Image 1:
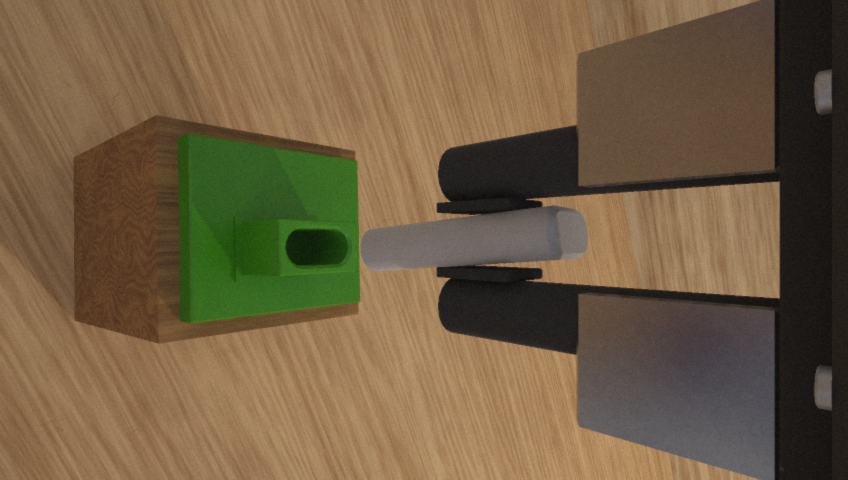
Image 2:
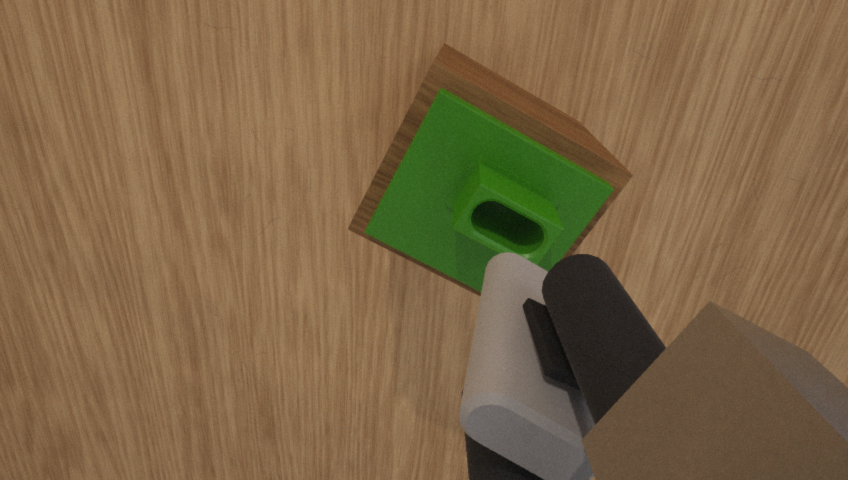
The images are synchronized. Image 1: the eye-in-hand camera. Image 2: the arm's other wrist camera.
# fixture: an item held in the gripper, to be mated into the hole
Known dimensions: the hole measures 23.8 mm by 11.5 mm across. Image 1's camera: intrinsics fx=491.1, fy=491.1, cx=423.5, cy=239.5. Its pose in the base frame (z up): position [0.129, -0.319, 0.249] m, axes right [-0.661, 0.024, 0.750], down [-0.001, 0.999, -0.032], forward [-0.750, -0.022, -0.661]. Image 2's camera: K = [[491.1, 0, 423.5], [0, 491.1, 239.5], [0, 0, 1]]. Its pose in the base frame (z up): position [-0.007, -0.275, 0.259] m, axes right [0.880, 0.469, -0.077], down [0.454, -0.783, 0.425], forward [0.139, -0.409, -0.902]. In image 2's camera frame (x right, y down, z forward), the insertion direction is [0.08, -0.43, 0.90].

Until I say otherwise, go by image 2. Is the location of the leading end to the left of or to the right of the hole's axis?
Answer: Right

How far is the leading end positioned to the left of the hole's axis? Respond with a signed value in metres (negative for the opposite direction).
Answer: -0.003

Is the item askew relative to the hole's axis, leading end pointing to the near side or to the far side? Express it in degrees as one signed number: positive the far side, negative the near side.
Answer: +2

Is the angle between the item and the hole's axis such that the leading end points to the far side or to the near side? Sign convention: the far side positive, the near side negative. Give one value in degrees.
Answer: +2

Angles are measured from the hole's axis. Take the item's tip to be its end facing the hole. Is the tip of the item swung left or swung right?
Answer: It's swung right.
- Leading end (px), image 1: (386, 249)
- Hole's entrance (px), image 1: (320, 246)
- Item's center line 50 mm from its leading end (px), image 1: (572, 232)
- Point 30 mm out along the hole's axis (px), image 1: (387, 244)
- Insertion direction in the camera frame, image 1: [-0.75, 0.03, 0.66]
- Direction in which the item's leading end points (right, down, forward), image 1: [-0.82, 0.08, 0.57]
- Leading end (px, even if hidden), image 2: (530, 283)
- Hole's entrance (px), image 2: (507, 229)
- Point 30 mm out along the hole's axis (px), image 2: (517, 278)
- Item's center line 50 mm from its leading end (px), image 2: (529, 445)
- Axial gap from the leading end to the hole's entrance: 0.032 m
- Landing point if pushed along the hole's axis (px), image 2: (517, 229)
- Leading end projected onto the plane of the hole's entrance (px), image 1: (314, 251)
